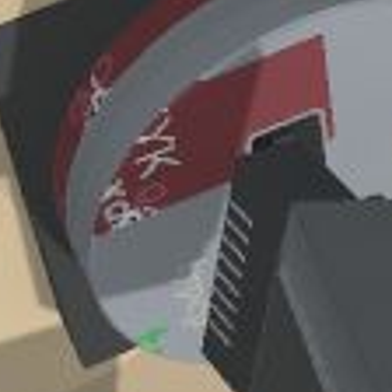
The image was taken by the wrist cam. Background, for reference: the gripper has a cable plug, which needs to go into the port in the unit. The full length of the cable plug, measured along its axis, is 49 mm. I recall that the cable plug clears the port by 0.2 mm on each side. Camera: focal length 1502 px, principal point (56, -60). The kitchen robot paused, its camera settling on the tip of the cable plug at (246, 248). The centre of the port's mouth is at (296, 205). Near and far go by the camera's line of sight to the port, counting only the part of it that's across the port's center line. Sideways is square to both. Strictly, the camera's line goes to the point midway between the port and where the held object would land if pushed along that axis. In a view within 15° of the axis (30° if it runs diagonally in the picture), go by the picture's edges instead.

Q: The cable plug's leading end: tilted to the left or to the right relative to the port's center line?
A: left
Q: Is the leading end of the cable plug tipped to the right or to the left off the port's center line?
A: left
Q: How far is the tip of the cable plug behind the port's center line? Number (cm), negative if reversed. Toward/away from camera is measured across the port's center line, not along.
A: -1.0
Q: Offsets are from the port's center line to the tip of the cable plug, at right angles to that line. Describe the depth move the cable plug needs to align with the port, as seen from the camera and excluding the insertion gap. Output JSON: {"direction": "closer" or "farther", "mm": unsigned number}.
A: {"direction": "farther", "mm": 10}
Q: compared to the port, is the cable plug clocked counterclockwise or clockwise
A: clockwise
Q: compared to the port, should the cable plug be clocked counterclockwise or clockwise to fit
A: counterclockwise
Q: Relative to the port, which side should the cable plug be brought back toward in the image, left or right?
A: Right
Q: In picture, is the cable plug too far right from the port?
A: No
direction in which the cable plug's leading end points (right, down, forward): [-0.48, -0.48, 0.74]
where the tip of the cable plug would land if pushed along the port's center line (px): (211, 187)
